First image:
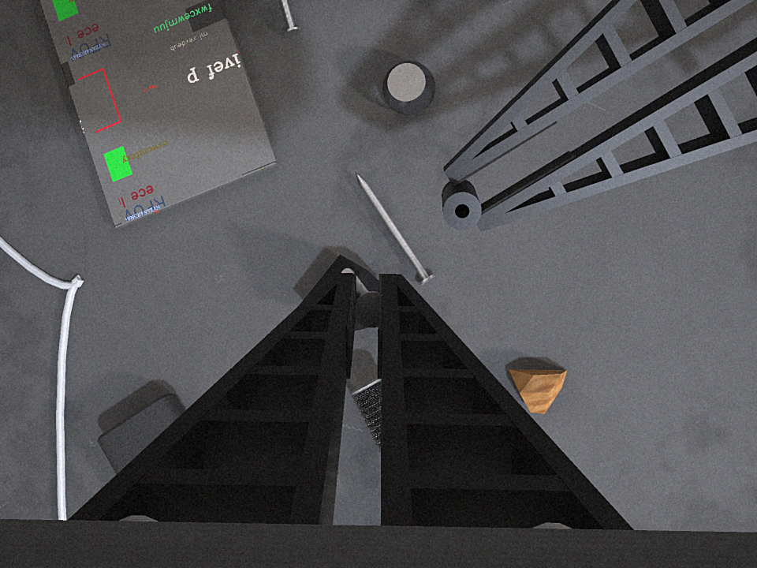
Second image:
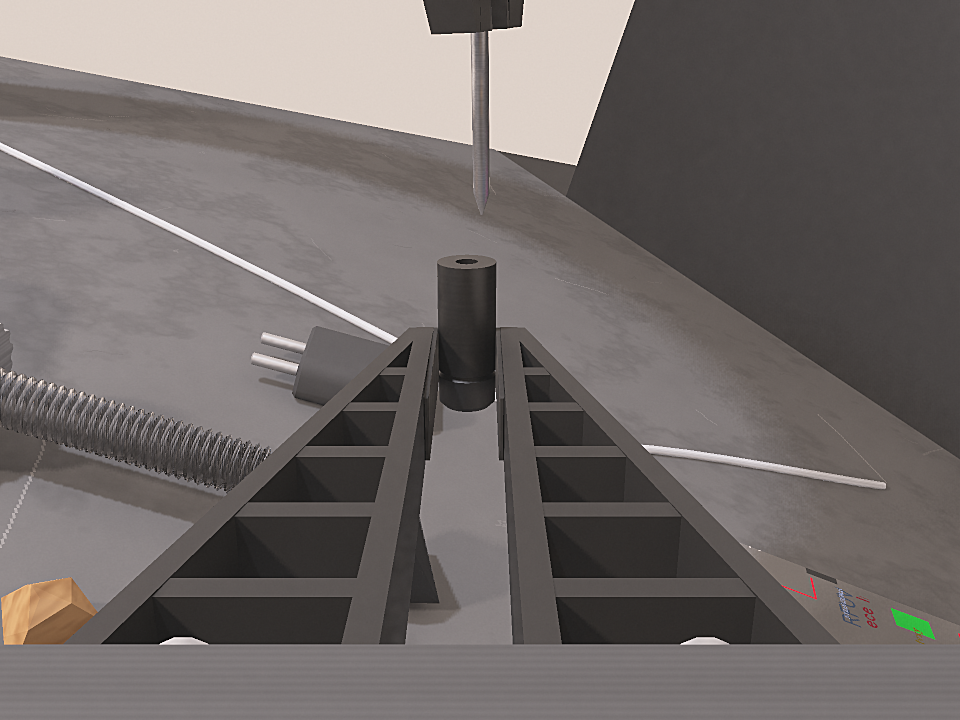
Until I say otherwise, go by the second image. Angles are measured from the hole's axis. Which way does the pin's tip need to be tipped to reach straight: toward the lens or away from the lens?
Toward the lens, by 14°.

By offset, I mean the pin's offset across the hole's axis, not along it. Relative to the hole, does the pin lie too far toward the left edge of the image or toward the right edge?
It lies too far toward the right edge.

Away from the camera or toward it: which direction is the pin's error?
Away from the camera.
